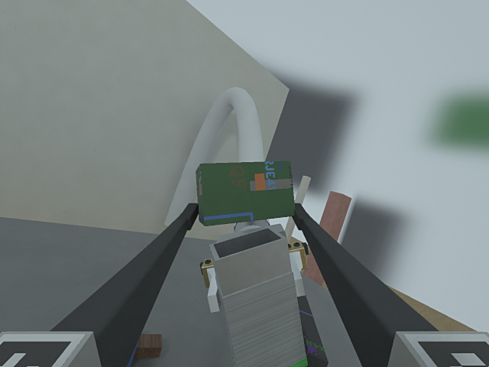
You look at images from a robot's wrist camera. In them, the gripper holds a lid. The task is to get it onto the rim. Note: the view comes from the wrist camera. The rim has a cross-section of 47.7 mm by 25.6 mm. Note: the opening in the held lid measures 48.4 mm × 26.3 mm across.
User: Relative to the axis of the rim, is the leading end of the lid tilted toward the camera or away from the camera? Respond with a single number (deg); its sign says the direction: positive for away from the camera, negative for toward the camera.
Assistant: -13
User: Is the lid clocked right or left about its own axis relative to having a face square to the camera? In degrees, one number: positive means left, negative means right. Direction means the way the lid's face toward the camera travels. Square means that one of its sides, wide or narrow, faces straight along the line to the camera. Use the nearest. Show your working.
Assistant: Across its leading end, its midline runs from (201, 223) to (283, 214)
Square to the camera, that would run from (201, 222) to (288, 215)
So it's rolled about 17° right
=> -17
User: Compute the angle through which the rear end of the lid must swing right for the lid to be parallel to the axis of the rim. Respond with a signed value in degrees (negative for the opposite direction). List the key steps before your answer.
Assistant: Leading end at (245, 219)
30 mm back along its center line: (241, 168)
If it were straight, that would be at (235, 169)
The difference has a component of 5.4 px right
At about 1.72 px/mm, that's 5.4 / 1.72 = 3.1 mm
Its rear end leans asin(3.1 / 30) = 6° that way, so its leading end points left
=> -6
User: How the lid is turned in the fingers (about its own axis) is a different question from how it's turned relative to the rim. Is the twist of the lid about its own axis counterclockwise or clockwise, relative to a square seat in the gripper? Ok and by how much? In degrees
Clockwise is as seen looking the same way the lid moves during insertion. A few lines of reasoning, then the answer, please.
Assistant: Across its leading end, its midline runs from (201, 223) to (283, 214)
Square in the fingers, that would run from (202, 222) to (288, 215)
So it's rolled about 17° counterclockwise
=> Counterclockwise, 17°
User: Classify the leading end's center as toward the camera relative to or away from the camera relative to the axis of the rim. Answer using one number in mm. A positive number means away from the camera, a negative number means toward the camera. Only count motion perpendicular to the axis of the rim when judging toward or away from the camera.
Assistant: -15.5
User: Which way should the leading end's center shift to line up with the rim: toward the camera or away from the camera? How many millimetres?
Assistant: Away, 15.5 mm
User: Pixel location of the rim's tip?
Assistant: (246, 241)
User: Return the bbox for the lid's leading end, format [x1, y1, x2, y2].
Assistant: [198, 213, 295, 226]
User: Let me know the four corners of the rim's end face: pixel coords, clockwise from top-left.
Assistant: (209, 244), (270, 226), (286, 237), (215, 260)
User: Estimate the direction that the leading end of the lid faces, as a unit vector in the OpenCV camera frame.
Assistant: [0.08, 0.99, -0.06]
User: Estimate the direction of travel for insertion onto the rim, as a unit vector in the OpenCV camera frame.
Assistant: [0.17, 0.97, 0.16]
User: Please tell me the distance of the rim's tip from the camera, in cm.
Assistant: 15.2 cm
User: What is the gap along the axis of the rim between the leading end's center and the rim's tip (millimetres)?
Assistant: 20.9 mm
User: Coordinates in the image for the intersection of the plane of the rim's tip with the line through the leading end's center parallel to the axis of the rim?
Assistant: (251, 251)
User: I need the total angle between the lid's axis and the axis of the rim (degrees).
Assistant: 14°
